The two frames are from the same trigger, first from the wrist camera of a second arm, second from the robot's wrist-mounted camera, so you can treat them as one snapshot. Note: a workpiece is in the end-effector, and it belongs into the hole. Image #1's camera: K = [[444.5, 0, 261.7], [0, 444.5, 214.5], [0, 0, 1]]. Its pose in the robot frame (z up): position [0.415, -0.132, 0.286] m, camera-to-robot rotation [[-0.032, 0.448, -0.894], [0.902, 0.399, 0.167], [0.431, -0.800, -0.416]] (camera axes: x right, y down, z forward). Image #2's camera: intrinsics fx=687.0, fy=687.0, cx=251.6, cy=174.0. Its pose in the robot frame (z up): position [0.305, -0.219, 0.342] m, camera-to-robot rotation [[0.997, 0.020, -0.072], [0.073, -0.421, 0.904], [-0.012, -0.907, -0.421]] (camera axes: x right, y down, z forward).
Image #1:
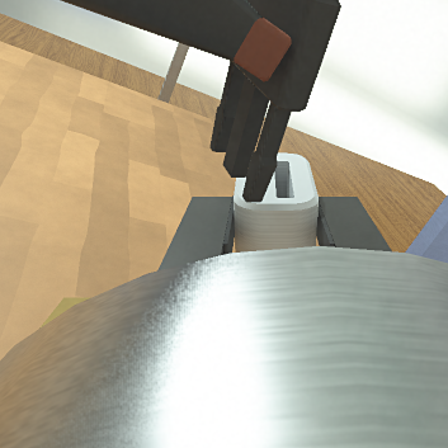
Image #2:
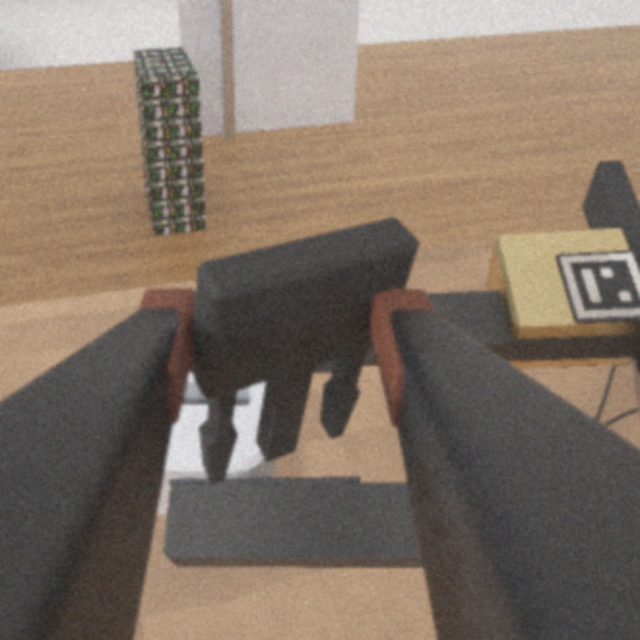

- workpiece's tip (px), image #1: x=234, y=172
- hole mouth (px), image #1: x=283, y=177
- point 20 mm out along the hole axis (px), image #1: x=284, y=117
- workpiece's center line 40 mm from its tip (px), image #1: x=276, y=21
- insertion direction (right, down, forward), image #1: [0.00, 0.89, 0.45]
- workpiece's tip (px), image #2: x=274, y=448
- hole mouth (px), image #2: x=177, y=392
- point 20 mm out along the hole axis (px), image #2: x=164, y=351
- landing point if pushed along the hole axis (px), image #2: x=275, y=465
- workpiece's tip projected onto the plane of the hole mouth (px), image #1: x=235, y=206
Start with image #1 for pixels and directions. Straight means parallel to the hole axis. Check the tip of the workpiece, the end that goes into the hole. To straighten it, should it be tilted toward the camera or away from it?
Toward the camera
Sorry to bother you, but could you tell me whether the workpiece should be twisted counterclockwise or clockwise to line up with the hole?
Clockwise
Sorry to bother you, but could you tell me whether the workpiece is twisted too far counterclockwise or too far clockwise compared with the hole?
Counterclockwise
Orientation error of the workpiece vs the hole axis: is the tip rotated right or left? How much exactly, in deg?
left, 16 deg
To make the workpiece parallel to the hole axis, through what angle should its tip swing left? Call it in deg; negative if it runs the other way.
-16
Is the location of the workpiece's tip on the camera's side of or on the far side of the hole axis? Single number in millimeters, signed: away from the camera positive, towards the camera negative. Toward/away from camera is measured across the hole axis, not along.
-21.0
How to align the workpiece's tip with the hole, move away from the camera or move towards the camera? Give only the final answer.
away
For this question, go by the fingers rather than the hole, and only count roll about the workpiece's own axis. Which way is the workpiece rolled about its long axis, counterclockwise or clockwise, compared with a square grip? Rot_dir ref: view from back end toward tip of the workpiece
counterclockwise
